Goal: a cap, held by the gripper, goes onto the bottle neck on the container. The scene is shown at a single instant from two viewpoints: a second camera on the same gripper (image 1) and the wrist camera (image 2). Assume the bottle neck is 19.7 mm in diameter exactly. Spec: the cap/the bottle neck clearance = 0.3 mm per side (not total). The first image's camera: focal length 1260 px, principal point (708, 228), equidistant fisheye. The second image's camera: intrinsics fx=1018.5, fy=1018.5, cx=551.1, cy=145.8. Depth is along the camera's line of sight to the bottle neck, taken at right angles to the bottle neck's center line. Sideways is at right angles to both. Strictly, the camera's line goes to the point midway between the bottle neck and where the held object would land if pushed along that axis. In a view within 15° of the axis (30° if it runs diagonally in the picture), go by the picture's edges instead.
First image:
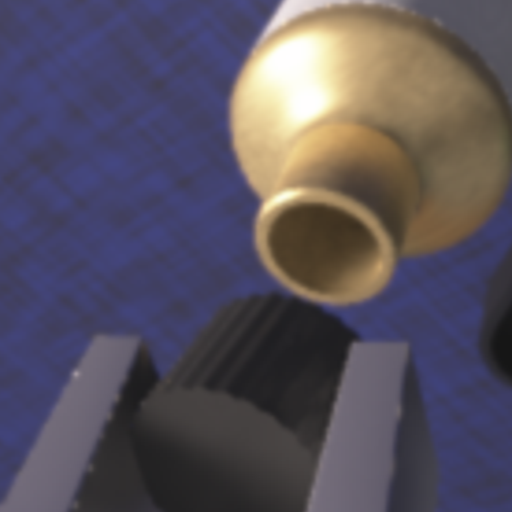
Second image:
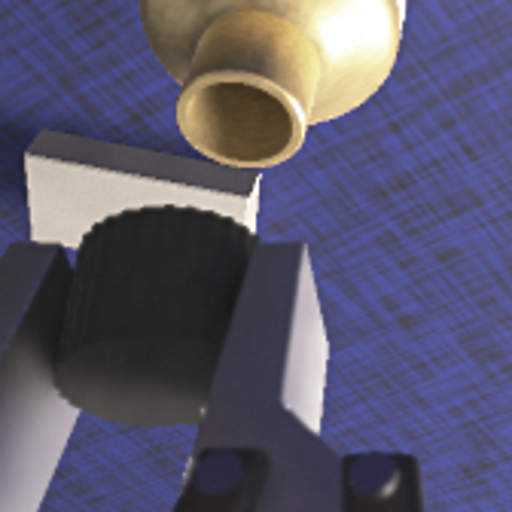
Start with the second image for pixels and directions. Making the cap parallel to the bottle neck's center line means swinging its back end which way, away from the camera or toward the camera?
Toward
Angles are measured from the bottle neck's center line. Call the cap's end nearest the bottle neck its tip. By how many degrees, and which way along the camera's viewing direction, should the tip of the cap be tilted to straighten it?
6° away from the camera
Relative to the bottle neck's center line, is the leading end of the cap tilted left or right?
Left
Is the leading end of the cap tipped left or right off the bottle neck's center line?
Left
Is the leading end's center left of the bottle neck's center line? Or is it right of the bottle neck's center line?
Left
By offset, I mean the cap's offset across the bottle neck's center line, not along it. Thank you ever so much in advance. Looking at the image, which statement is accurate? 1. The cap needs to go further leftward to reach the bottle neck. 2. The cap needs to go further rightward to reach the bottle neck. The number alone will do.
2
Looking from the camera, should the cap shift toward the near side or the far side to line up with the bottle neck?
Near side
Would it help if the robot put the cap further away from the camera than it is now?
No
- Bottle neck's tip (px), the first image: (324, 250)
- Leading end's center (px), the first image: (294, 380)
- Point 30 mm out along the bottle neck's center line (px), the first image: (260, 410)
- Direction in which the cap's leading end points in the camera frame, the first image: [0.13, -0.48, 0.87]
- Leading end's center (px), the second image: (175, 258)
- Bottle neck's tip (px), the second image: (240, 123)
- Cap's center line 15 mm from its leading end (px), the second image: (163, 357)
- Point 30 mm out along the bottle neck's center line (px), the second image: (193, 270)
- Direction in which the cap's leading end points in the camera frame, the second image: [-0.13, -0.77, 0.63]
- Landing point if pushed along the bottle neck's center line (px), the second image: (218, 131)
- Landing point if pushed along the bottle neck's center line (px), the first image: (347, 241)
